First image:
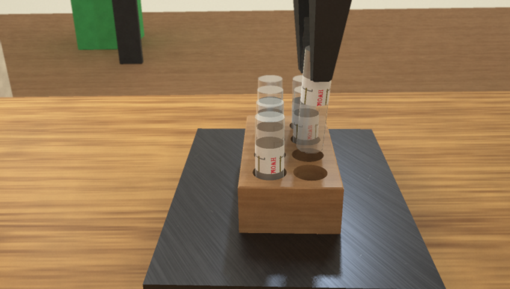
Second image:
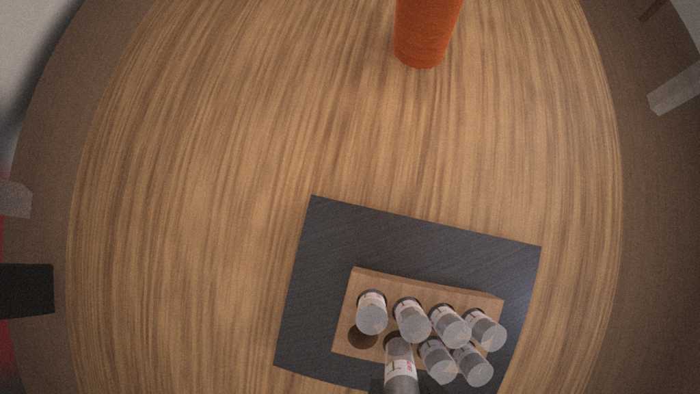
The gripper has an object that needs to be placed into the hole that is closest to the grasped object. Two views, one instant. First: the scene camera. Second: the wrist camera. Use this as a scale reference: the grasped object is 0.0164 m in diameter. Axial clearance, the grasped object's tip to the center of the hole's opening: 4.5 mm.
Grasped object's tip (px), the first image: x=309, y=147
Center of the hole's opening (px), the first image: x=307, y=154
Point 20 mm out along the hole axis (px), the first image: x=308, y=124
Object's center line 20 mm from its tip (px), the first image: x=312, y=118
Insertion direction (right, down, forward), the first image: [0.01, 0.91, 0.41]
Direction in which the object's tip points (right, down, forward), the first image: [-0.04, 0.89, 0.45]
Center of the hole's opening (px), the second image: x=397, y=343
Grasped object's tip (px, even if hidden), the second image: x=398, y=347
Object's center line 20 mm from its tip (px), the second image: x=399, y=362
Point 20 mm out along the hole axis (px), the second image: x=400, y=356
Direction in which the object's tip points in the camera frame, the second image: [0.13, 0.11, 0.99]
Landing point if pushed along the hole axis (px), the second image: x=397, y=344
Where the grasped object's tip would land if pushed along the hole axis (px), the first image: x=309, y=154

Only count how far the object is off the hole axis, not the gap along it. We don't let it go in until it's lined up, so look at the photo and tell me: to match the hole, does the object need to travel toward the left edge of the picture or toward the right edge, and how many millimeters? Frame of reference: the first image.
Toward the left edge, 1 mm

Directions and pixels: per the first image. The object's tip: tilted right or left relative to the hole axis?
Left

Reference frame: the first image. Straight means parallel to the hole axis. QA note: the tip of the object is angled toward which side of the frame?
Left

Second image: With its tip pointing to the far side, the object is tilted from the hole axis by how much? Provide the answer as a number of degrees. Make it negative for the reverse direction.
-2

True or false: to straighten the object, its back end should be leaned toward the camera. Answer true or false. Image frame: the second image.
true

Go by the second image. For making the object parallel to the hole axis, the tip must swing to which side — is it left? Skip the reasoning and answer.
Yes

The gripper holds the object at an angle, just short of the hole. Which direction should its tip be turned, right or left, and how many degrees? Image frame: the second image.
Left, 4 degrees
